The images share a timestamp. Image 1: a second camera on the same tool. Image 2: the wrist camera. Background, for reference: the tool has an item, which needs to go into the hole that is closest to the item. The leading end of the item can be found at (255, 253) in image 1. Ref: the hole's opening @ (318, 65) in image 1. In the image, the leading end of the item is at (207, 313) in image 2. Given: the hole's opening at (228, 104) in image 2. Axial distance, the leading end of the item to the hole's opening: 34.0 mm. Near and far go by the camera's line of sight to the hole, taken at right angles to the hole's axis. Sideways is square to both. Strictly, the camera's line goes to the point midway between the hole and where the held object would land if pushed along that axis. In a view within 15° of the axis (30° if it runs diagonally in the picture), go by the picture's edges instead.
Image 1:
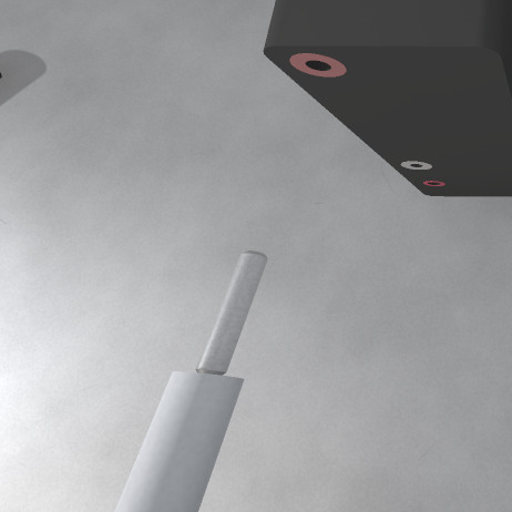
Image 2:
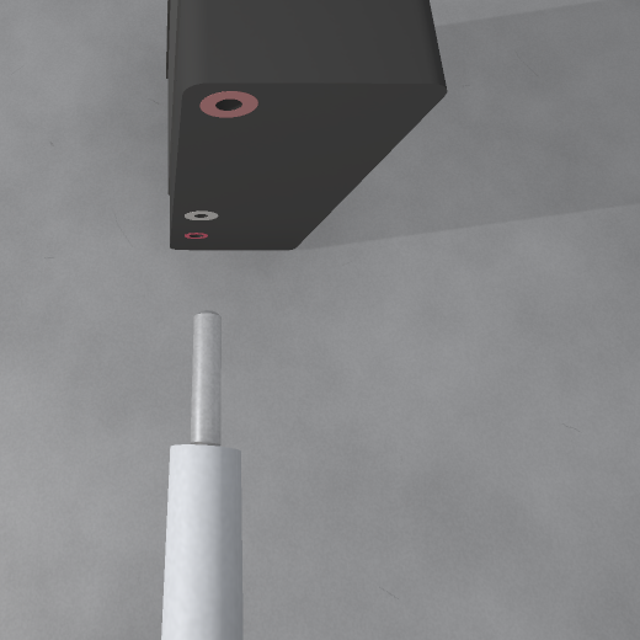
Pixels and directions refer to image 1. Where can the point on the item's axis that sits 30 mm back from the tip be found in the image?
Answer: (171, 475)
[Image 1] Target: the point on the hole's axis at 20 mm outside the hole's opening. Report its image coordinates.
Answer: (297, 169)
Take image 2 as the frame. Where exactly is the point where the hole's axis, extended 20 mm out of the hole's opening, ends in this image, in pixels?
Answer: (233, 220)
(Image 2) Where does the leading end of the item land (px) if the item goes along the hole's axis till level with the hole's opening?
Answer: (202, 105)
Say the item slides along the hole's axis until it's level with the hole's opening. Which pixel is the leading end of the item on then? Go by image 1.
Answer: (296, 66)
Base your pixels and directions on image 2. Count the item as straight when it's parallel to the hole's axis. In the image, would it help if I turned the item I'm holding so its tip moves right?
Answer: No
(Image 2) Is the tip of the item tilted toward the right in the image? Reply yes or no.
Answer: yes
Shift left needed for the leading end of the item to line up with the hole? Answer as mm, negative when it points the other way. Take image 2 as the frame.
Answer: -4.4
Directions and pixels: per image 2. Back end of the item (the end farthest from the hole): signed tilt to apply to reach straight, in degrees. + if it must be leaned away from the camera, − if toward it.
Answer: 10.7°
